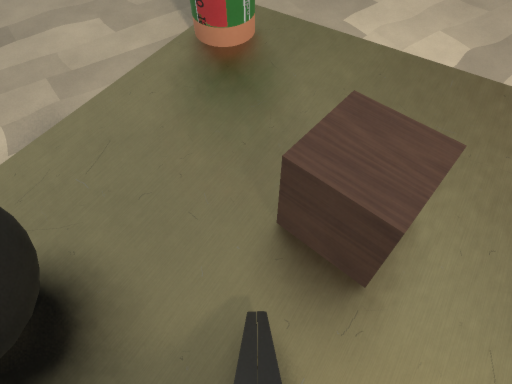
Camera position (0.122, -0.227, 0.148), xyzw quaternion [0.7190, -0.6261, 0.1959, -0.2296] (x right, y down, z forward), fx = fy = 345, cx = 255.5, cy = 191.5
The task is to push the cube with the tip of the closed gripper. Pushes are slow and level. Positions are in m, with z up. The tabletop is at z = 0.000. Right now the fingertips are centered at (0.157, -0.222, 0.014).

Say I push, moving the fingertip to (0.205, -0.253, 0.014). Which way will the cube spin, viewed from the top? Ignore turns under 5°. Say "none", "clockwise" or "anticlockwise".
none

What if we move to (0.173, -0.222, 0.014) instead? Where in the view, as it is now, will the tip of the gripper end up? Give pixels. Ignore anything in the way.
(262, 279)
